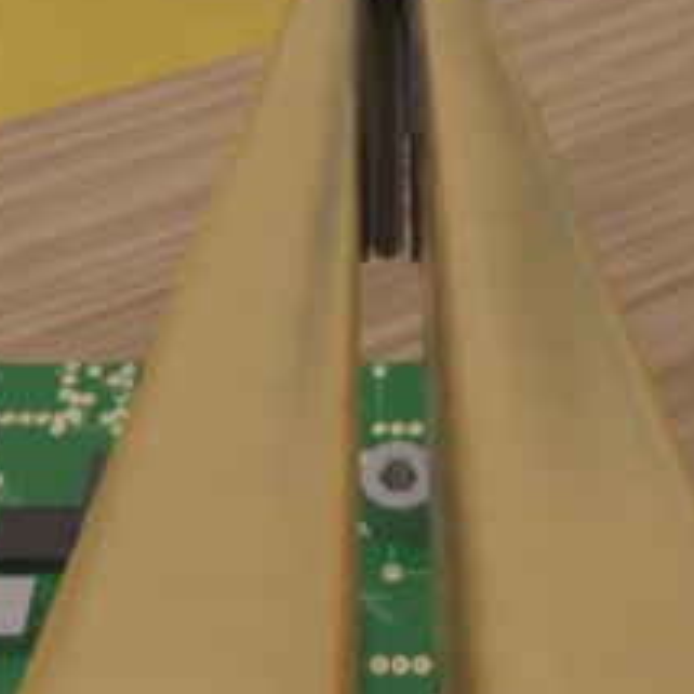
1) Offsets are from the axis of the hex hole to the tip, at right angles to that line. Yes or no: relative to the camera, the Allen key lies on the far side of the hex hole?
Yes
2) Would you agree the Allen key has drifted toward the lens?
No
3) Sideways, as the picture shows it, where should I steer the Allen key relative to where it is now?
Further right
